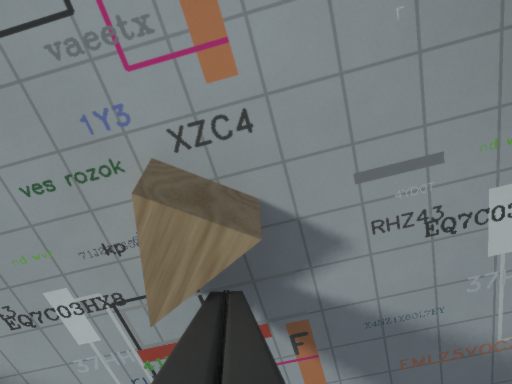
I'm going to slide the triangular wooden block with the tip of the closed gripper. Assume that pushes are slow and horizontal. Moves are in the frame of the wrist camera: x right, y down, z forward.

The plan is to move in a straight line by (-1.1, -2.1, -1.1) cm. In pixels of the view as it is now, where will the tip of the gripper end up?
(190, 253)

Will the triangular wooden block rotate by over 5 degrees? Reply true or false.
true

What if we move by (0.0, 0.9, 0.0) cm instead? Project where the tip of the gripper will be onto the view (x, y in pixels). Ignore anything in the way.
(227, 336)

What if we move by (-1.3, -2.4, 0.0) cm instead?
(191, 238)

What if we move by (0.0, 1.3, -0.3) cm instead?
(228, 348)

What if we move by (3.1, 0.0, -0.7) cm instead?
(321, 315)
